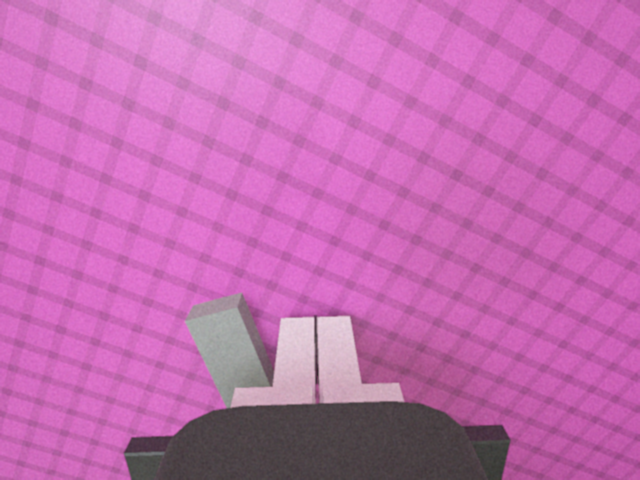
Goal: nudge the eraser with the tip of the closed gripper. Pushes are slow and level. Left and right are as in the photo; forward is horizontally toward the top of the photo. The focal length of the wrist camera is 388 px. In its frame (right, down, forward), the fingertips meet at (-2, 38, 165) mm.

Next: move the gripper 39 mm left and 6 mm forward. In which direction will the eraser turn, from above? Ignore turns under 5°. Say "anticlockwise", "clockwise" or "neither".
anticlockwise

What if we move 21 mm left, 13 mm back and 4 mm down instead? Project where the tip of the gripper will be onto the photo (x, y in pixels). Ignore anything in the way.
(268, 349)

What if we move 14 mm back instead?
(315, 354)
